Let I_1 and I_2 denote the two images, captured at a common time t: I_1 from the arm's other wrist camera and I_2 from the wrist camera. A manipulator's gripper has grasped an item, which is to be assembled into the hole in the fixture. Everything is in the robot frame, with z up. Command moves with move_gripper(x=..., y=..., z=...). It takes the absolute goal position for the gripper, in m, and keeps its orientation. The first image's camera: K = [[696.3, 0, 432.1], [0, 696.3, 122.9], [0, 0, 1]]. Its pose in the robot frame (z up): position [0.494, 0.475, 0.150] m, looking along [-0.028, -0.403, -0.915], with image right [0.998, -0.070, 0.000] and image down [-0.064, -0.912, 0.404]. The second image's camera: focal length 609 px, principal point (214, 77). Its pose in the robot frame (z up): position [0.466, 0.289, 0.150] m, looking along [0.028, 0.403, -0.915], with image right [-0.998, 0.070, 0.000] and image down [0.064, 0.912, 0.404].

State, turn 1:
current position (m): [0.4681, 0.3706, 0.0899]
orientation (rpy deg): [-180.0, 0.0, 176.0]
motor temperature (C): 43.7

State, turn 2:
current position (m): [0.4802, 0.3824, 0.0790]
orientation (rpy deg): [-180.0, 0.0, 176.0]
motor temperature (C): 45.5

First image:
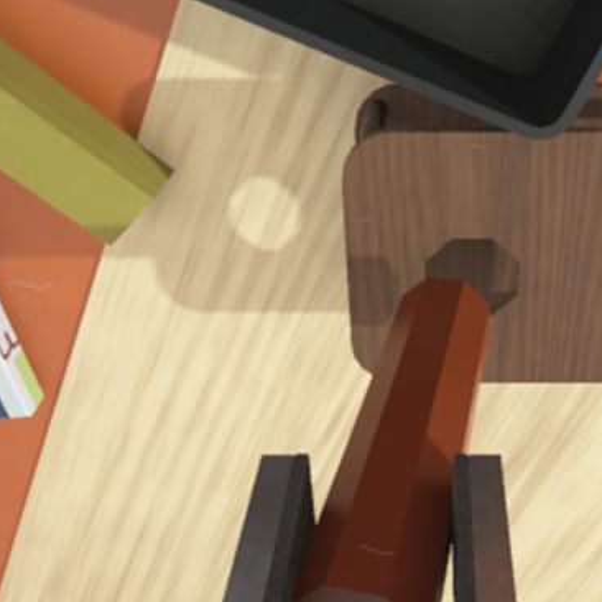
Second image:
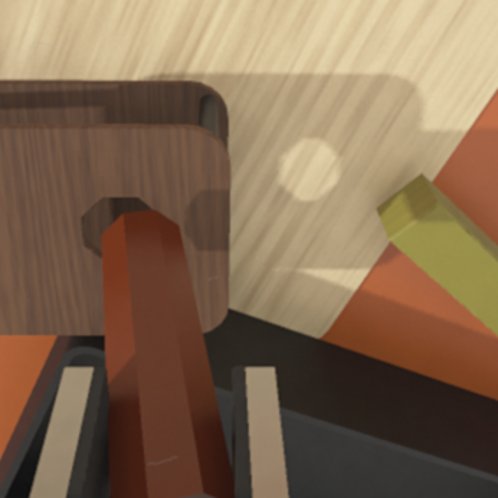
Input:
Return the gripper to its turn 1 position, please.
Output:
move_gripper(x=0.4681, y=0.3706, z=0.0899)
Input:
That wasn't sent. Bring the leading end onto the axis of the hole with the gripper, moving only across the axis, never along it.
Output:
move_gripper(x=0.4859, y=0.3851, z=0.0790)
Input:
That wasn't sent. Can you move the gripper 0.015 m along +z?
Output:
move_gripper(x=0.4802, y=0.3824, z=0.0940)
